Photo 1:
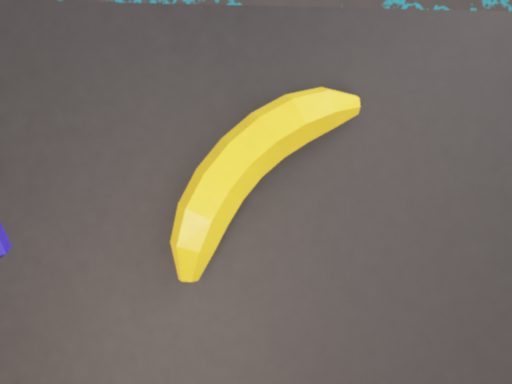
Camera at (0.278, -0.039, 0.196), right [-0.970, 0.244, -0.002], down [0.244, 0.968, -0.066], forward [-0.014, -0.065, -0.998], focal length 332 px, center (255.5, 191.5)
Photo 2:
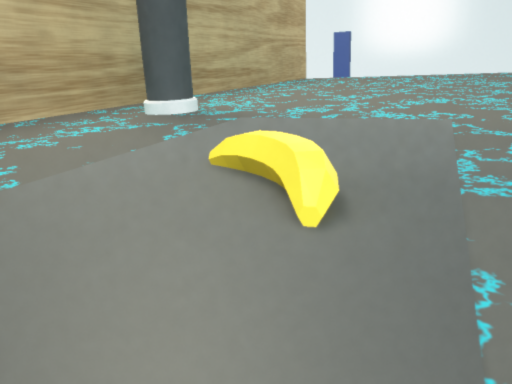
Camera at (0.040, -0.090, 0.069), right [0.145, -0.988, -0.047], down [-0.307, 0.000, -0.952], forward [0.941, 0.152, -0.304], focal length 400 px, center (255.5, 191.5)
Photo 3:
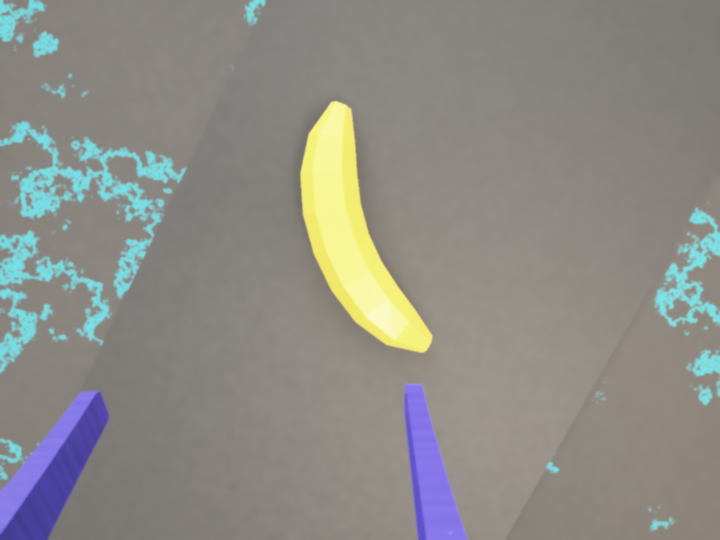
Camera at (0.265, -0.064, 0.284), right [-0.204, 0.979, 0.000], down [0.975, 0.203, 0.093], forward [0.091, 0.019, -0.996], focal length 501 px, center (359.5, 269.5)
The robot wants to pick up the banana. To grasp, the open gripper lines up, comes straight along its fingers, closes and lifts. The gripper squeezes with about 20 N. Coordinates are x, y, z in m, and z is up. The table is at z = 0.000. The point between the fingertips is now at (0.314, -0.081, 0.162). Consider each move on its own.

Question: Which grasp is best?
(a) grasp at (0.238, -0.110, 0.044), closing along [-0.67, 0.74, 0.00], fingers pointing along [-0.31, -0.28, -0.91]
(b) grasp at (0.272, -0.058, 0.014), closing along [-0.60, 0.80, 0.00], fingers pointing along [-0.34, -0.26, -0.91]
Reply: (b)

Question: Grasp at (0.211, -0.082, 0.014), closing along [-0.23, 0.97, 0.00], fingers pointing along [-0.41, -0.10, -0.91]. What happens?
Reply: It slips out of the fingers as they lift.

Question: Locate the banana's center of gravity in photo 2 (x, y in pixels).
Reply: (277, 162)

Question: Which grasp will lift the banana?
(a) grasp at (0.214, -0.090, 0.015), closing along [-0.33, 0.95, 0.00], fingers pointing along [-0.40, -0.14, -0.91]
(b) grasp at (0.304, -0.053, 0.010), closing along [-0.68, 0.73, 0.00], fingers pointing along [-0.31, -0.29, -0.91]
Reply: (b)

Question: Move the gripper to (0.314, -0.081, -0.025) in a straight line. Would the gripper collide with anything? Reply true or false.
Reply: true

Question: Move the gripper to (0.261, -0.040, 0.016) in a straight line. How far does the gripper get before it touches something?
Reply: About 0.147 m

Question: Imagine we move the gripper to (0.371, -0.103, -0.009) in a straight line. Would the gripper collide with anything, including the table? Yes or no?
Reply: Yes

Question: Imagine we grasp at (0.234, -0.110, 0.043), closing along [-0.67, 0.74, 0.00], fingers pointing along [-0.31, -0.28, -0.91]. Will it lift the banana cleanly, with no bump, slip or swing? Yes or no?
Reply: No

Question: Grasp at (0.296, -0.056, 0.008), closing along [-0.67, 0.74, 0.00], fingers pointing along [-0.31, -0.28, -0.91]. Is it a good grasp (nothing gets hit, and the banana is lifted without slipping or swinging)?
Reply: Yes

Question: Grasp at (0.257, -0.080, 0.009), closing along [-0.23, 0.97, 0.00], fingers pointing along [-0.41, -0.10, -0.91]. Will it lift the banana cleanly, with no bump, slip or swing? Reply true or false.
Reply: true

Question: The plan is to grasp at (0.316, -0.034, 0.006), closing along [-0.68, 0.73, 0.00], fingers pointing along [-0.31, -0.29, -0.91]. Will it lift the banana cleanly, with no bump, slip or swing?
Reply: Yes
